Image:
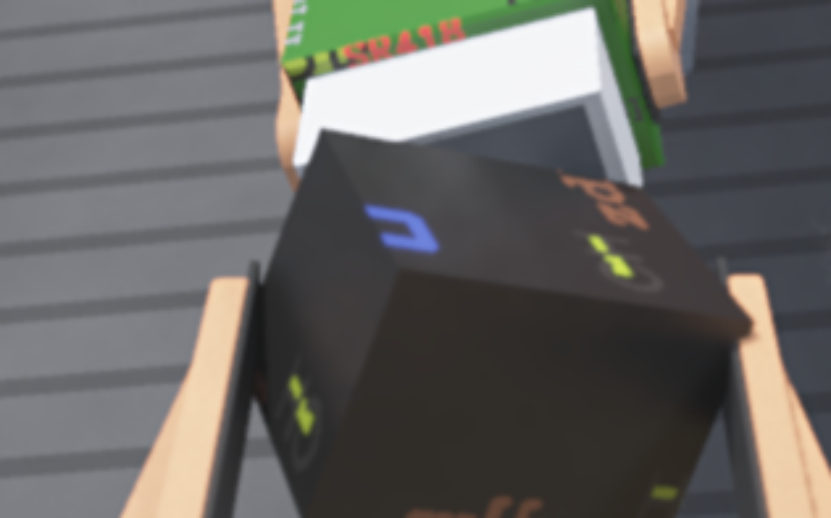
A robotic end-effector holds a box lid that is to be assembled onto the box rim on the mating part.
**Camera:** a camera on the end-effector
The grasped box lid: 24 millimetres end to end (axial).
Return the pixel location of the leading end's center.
x=444, y=263

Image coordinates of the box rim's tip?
x=474, y=205

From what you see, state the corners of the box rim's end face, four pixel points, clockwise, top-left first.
x=294, y=165, x=599, y=89, x=648, y=245, x=355, y=315

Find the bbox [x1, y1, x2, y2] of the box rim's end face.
[294, 89, 648, 315]

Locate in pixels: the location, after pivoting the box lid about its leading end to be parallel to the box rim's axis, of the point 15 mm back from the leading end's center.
x=439, y=379

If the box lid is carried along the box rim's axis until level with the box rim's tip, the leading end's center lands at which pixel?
x=446, y=211

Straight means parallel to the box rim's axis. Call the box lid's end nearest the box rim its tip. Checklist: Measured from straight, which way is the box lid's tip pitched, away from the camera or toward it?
The tip is pitched 8° away from the camera.

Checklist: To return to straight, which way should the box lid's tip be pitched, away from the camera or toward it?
The tip should be pitched 8° toward the camera.

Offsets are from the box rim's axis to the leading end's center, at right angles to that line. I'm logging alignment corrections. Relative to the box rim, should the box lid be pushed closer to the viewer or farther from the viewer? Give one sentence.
It should be pushed closer to the viewer.

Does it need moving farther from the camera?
No.

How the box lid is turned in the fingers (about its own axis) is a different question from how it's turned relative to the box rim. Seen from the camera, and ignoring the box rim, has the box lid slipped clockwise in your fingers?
Yes

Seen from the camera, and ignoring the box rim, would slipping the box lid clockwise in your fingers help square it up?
No

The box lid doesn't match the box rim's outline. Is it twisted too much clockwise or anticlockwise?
clockwise

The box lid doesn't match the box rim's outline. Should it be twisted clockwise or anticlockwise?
anticlockwise

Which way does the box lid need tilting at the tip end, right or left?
Right

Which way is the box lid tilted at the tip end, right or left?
Left

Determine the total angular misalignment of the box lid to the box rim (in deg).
21 degrees
